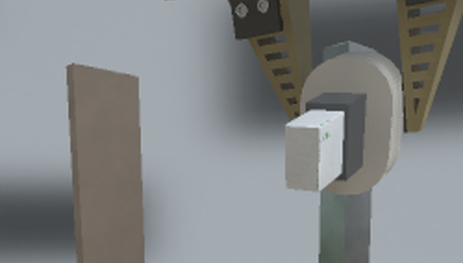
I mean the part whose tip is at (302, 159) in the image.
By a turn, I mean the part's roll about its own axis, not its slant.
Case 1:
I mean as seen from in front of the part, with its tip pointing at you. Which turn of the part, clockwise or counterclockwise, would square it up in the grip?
counterclockwise
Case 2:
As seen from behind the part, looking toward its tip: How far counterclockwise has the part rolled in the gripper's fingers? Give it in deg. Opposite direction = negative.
+8
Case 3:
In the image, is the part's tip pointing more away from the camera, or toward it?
toward
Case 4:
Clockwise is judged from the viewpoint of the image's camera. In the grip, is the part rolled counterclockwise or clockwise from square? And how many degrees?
clockwise, 8 degrees
